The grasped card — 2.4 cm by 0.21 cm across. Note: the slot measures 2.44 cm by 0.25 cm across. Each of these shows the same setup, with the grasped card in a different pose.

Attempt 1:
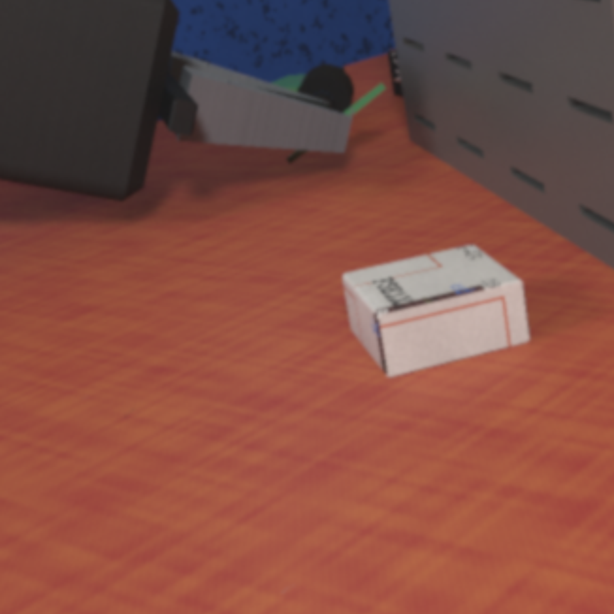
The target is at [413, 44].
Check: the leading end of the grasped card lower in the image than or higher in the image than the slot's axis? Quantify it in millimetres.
lower, 13.1 mm
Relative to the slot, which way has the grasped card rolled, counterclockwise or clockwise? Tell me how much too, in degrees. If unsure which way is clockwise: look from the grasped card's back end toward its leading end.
counterclockwise, 18°
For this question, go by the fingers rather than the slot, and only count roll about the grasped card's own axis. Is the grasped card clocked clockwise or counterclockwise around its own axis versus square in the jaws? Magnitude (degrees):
counterclockwise, 13°
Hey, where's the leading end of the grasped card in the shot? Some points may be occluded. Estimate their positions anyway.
[371, 94]
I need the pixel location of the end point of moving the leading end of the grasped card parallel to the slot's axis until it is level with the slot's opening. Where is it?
[411, 87]
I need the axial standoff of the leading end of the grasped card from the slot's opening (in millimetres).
13.2 mm

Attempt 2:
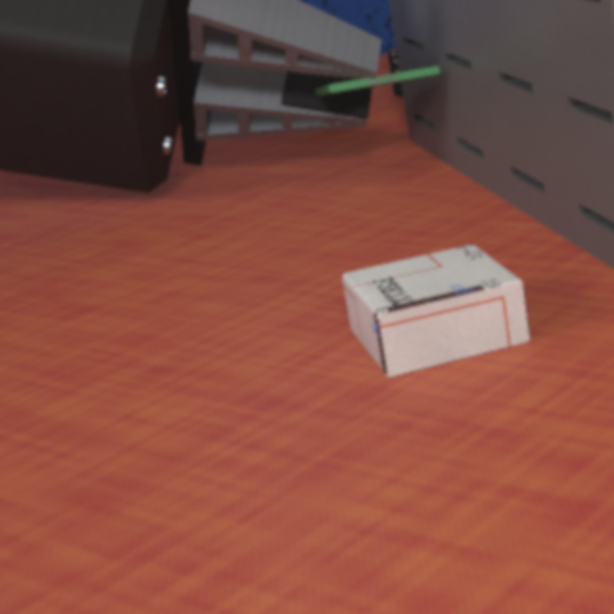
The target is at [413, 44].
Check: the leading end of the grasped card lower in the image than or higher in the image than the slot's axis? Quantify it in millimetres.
lower, 9.1 mm
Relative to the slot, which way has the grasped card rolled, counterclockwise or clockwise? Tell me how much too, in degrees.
counterclockwise, 11°
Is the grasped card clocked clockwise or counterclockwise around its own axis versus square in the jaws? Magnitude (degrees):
clockwise, 27°
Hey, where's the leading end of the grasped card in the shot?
[429, 72]
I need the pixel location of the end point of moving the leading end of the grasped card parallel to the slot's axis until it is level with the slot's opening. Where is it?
[438, 70]
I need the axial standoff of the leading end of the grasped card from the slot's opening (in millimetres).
2.8 mm

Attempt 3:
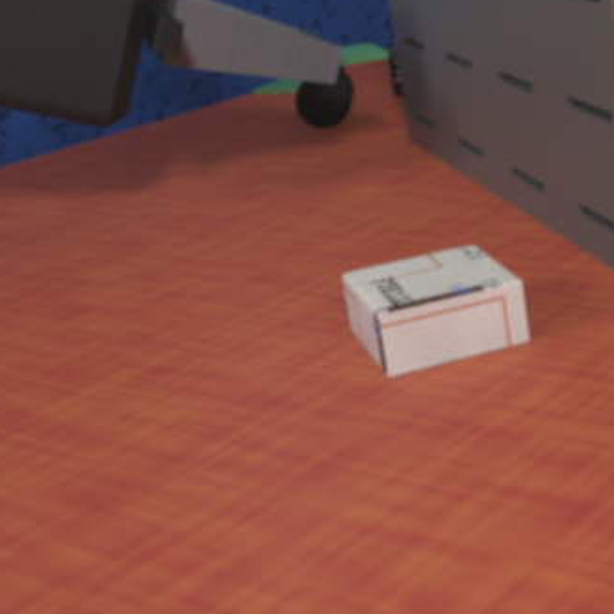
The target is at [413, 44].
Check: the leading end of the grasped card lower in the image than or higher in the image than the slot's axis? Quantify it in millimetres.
0.0 mm
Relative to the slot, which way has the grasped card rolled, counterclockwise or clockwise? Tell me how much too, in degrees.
0°
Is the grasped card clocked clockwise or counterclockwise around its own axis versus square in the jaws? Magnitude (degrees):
0°
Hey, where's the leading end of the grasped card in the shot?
[379, 50]
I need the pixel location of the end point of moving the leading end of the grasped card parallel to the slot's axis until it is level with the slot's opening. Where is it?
[413, 44]
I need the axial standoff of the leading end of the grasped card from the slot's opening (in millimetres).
11.0 mm

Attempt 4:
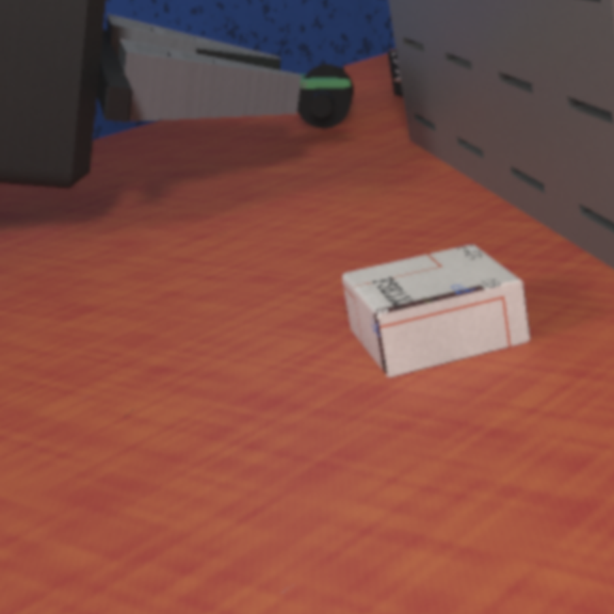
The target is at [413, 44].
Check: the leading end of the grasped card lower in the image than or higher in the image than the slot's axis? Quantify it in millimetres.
lower, 7.7 mm
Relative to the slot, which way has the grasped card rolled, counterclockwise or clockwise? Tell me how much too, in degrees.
counterclockwise, 6°
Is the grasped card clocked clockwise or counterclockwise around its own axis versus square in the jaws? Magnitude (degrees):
counterclockwise, 9°
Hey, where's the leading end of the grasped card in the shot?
[341, 82]
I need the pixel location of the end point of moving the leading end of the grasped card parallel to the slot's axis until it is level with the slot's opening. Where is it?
[417, 69]
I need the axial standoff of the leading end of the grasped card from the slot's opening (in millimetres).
24.2 mm

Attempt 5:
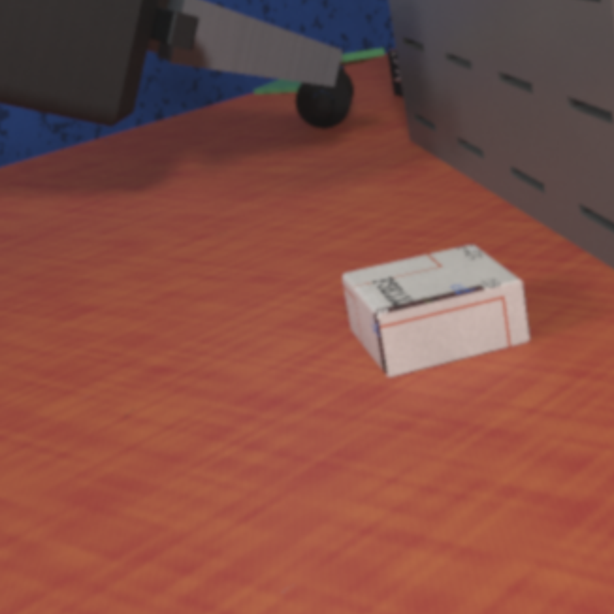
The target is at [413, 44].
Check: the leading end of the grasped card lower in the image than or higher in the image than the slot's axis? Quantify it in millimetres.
lower, 1.3 mm
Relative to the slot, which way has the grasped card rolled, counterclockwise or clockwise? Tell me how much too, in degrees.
counterclockwise, 11°
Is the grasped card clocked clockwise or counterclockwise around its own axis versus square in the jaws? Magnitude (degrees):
counterclockwise, 10°
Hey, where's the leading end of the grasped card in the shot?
[373, 55]
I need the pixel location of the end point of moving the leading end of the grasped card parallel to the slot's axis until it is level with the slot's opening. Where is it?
[411, 49]
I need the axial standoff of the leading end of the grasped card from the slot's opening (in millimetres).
12.4 mm

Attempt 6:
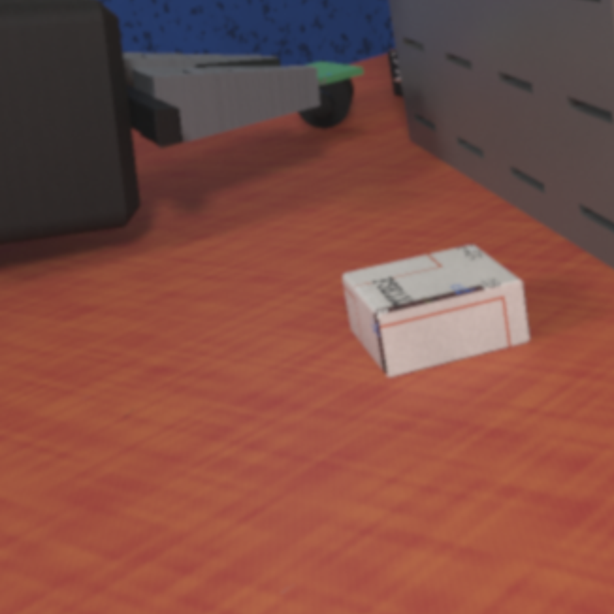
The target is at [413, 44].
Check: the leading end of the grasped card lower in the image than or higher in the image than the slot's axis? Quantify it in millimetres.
lower, 3.4 mm
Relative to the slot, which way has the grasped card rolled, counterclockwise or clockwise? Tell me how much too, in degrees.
clockwise, 1°
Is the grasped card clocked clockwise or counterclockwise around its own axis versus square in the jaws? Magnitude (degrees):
clockwise, 1°
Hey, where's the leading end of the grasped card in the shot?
[342, 67]
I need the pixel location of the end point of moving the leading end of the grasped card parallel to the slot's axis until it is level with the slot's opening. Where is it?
[414, 55]
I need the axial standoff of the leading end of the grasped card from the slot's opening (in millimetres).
23.2 mm

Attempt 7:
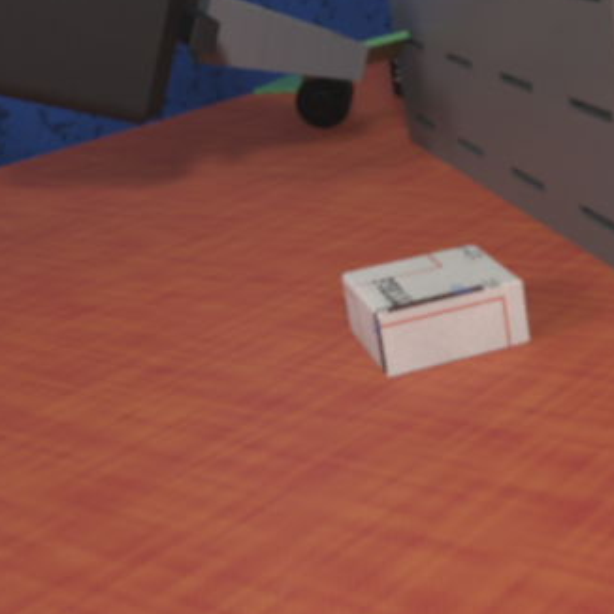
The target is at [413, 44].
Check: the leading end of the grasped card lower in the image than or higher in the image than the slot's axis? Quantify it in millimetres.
higher, 0.7 mm
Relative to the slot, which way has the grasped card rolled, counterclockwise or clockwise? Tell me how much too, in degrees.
counterclockwise, 21°
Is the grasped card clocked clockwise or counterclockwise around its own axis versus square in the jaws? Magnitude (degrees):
counterclockwise, 22°
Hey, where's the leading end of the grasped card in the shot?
[403, 43]
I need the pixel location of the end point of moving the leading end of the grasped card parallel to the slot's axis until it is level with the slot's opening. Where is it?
[409, 42]
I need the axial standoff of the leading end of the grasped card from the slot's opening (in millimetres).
2.0 mm

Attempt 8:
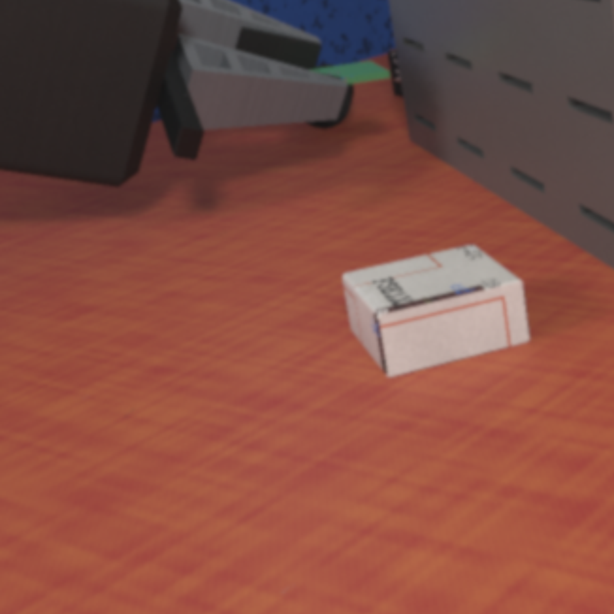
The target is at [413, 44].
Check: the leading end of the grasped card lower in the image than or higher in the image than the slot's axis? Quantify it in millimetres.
lower, 5.7 mm
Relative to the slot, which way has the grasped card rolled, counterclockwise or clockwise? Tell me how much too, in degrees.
clockwise, 1°
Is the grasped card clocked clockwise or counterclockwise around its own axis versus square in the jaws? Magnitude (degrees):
counterclockwise, 17°
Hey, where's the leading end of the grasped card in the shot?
[380, 68]
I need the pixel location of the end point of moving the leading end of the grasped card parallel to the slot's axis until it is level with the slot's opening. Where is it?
[415, 62]
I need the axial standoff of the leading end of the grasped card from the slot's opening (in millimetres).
11.5 mm
